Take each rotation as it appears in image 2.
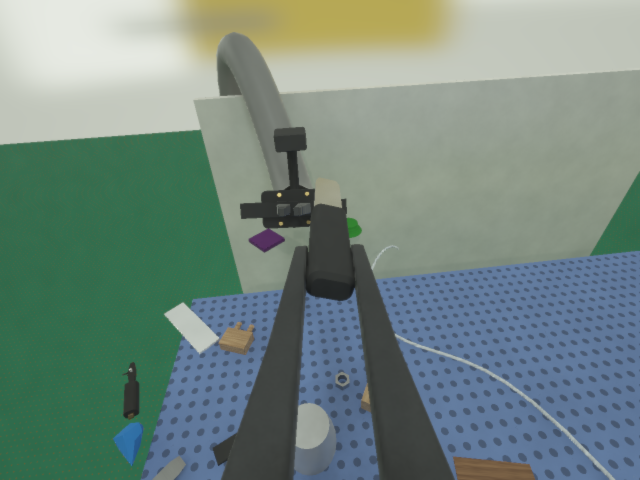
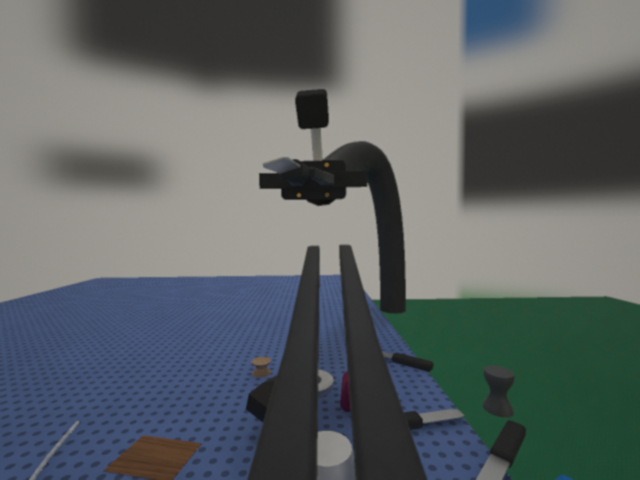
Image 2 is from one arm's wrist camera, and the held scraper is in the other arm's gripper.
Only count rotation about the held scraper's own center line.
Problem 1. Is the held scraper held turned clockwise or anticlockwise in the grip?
anticlockwise

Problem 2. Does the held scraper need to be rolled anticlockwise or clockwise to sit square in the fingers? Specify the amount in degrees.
clockwise, 15°

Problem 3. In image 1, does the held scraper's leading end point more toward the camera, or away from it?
away
